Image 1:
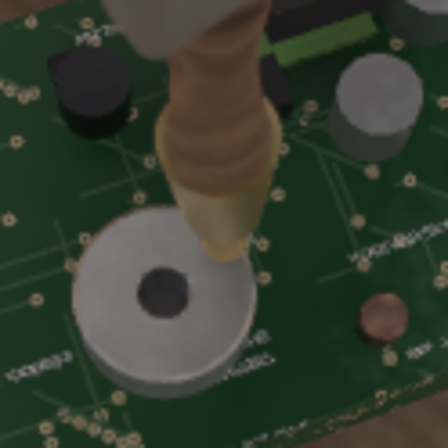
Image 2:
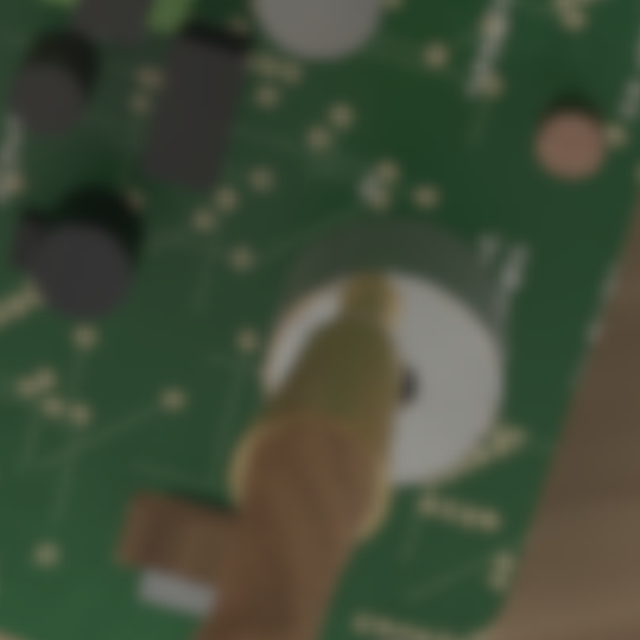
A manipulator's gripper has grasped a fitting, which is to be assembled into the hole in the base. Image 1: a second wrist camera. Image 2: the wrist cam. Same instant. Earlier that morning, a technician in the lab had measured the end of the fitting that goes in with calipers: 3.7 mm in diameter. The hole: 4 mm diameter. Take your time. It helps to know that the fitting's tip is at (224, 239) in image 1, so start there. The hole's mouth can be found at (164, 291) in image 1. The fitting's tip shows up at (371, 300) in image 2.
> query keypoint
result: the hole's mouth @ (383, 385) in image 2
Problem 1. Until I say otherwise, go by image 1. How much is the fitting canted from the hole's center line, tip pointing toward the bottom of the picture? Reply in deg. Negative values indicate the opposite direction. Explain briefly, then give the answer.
Tip at (224, 239)
30 mm back along its center line: (215, 90)
If it were straight, that would be at (238, 119)
The difference has a component of 29.1 px toward the top of the picture
At about 16.0 px/mm, that's 29.1 / 16.0 = 1.8 mm
Its tail end leans asin(1.8 / 30) = 3° that way, so its tip points toward the bottom of the picture
Answer: 3
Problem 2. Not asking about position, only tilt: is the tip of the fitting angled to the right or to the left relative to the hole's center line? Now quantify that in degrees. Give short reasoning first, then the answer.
Tip at (224, 239)
30 mm back along its center line: (215, 90)
If it were straight, that would be at (238, 119)
The difference has a component of 22.6 px to the left
At about 17.0 px/mm, that's 22.6 / 17.0 = 1.3 mm
Its tail end leans asin(1.3 / 30) = 2° that way, so its tip points to the right
Answer: Right, 2 degrees
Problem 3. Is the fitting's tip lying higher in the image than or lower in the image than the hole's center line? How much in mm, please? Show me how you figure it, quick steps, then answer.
Tip at (224, 239), hole at (164, 291)
Gap along the axis ≈ 1.0 mm
Pushed straight in, it lands at (224, 242)
Its miss has a component of 49.4 px toward the top of the picture
Scale that way ≈ 12.75 px/mm
Offset = 49.4 / 12.75 = 3.9 mm
Answer: Higher, 3.9 mm
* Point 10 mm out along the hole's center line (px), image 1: (163, 262)
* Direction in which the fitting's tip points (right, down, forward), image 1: [0.04, 0.47, 0.88]
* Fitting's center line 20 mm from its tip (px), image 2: (317, 463)
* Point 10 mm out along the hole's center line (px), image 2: (372, 465)
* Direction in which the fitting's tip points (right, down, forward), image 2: [0.08, -0.48, 0.87]
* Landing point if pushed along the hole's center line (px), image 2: (372, 293)
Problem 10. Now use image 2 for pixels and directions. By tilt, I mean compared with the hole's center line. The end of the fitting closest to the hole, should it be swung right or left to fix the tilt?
It should be swung left.
